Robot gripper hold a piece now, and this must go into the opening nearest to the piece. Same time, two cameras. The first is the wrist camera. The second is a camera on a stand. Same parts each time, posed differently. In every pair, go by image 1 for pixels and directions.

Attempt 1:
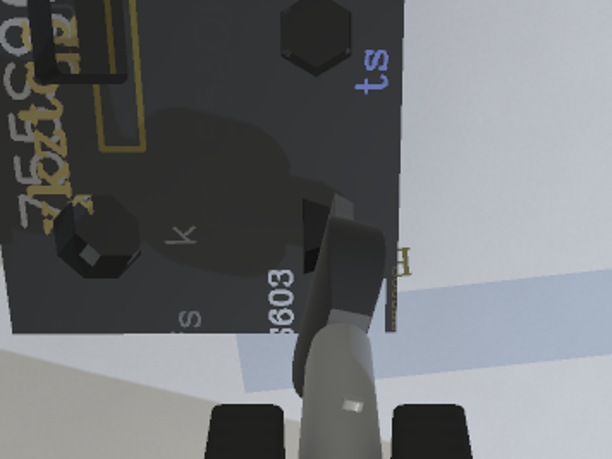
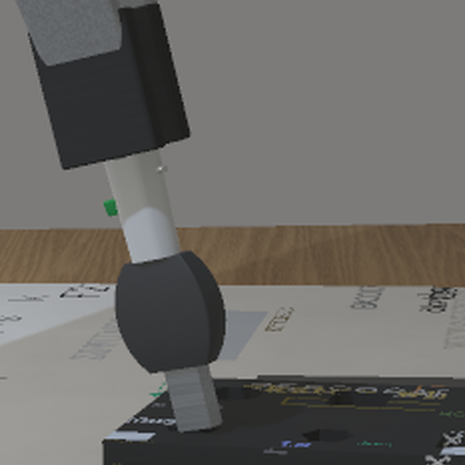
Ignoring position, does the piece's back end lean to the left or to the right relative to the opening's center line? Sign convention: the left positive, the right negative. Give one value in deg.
0

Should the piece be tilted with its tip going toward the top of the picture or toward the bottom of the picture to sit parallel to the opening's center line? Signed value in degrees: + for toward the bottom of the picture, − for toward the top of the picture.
+13

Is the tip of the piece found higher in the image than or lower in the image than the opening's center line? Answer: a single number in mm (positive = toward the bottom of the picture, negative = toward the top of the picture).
-2.6

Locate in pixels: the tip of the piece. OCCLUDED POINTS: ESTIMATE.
(336, 223)

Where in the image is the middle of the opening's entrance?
(317, 236)

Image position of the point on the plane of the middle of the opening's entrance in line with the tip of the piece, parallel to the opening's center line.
(336, 221)

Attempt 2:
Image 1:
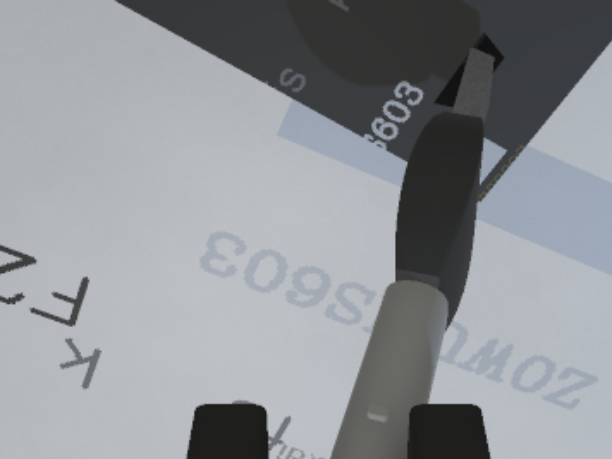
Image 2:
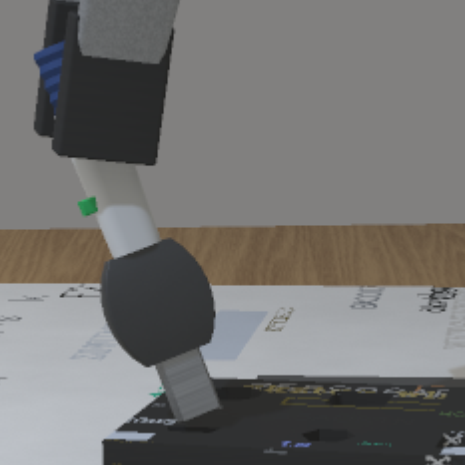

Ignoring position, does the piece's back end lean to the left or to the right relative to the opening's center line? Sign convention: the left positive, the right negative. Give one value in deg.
+13

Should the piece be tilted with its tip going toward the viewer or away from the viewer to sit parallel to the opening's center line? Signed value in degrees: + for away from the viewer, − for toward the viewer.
+16

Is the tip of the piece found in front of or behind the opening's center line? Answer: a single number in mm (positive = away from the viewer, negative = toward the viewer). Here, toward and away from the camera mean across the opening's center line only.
-1.7

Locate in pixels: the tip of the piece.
(480, 77)

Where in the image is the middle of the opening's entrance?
(471, 76)

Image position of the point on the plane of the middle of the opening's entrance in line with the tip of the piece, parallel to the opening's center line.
(480, 64)

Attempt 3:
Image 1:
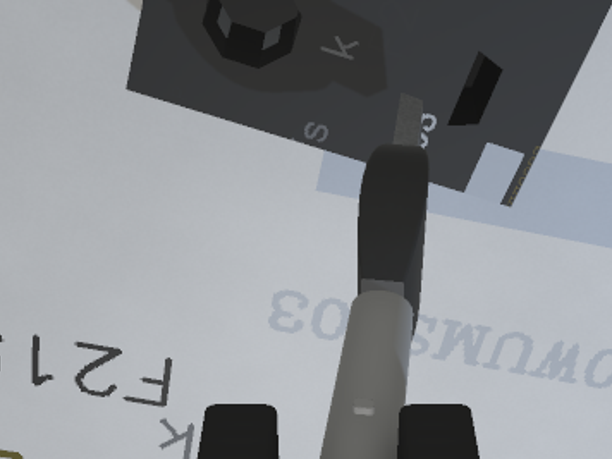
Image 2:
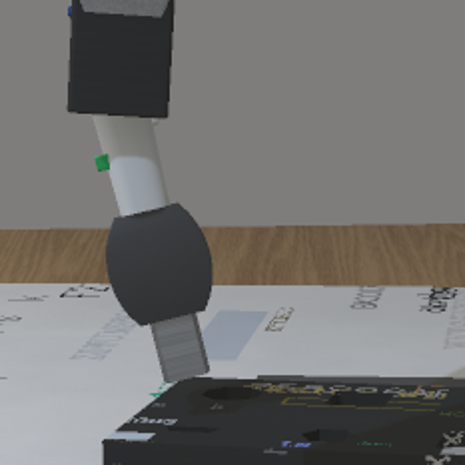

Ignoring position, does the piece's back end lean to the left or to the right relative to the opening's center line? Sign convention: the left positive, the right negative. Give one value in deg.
+8

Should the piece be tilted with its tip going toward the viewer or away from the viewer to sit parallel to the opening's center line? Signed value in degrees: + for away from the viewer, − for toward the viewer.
+11

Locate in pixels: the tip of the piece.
(411, 122)

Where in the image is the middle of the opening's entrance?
(476, 93)

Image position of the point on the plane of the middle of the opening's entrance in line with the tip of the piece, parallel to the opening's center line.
(409, 94)

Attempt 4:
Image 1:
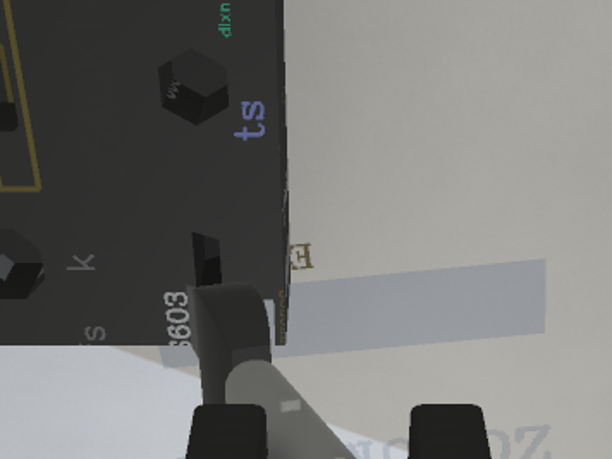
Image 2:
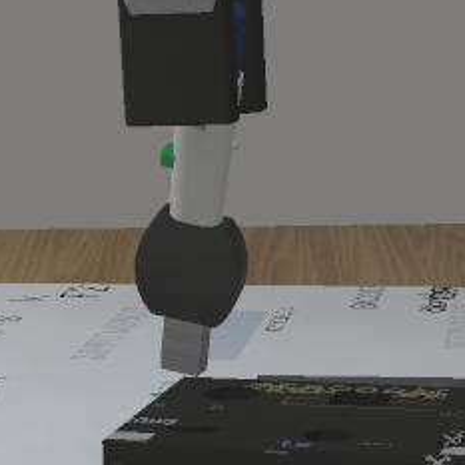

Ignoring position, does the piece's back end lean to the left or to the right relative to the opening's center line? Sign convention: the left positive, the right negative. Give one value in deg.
-14

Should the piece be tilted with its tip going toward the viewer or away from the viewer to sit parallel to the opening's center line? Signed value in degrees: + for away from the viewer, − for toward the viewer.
-16

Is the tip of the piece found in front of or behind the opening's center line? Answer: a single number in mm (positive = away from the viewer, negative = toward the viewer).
+2.3

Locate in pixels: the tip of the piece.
(198, 314)

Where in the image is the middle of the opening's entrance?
(207, 264)

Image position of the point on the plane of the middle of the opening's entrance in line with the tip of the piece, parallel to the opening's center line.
(206, 275)
